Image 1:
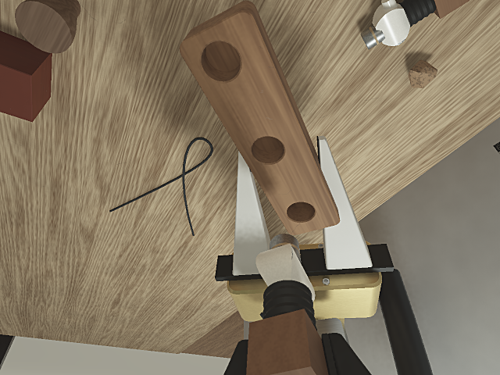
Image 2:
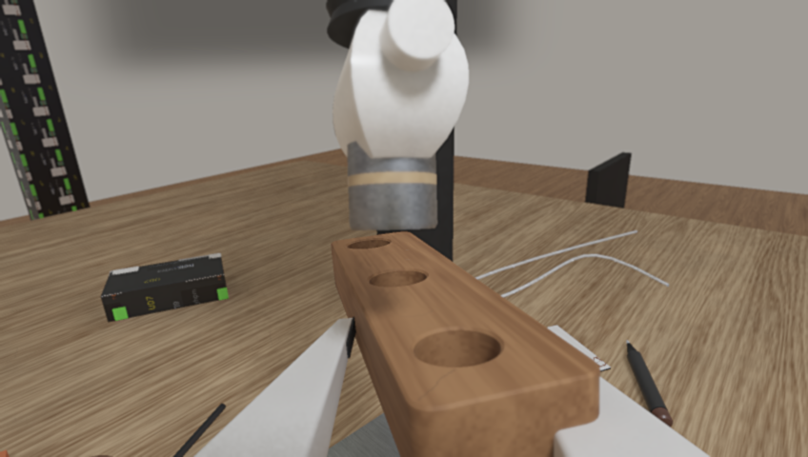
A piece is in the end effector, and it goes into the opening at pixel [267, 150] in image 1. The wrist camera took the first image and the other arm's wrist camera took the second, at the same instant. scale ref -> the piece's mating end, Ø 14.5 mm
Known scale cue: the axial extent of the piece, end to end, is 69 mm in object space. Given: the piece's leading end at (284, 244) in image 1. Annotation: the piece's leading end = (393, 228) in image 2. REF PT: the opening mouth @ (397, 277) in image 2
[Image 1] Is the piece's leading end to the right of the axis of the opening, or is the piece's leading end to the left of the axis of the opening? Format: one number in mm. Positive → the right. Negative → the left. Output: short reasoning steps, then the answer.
Tip at (284, 244), opening at (267, 150)
Gap along the axis ≈ 21.3 mm
Pushed straight in, it lands at (283, 213)
Its miss has a component of 16.0 px to the right
Scale that way ≈ 1.99 px/mm
Offset = 16.0 / 1.99 = 8.0 mm
=> 8.0
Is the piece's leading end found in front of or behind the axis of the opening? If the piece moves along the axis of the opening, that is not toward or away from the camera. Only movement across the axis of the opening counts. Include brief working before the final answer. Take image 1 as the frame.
Image 1: tip at (284, 244), opening at (267, 150)
Image 2: tip at (393, 228), opening at (397, 277)
Let g be the gap along the axis, d the offset away from image 1's camera, and s the offset to the right in image 1
s ≈ 8.1 mm
In image 1 it looks 45.9 mm out along the axis: 0.57 g + 0.82 d - 0.04 s = 45.9
In image 2 it looks 8.0 mm out along the axis: 0.96 g - 0.29 d - 0.06 s = 8.0
Solving: g = 21.4 mm, d = 41.5 mm
=> behind
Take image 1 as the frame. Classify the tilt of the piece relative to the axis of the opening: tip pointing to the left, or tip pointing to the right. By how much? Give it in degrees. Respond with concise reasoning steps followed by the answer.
Tip at (284, 244)
50 mm back along its center line: (290, 337)
If it were straight, that would be at (286, 350)
The difference has a component of 3.4 px to the right
At about 2.73 px/mm, that's 3.4 / 2.73 = 1.2 mm
Its tail end leans asin(1.2 / 50) = 1° that way, so its tip points to the left
=> left, 1 degree
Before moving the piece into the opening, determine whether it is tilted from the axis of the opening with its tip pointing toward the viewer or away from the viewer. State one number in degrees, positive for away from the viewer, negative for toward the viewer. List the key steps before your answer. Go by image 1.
If it were straight, the piece would be seen about 52° from end-on
It's seen about 41° from end-on
Its tail end leans 52 - 41 = 11° toward the viewer, so its tip points away from the viewer
=> 11
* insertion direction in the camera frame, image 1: [0.07, -0.67, 0.74]
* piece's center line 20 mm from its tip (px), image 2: (390, 107)
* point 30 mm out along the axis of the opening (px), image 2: (387, 161)
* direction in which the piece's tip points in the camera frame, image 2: [0.03, 1.00, 0.04]
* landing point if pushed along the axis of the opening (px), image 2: (403, 347)
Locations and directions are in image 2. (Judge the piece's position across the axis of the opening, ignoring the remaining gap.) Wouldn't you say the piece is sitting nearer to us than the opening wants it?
Yes
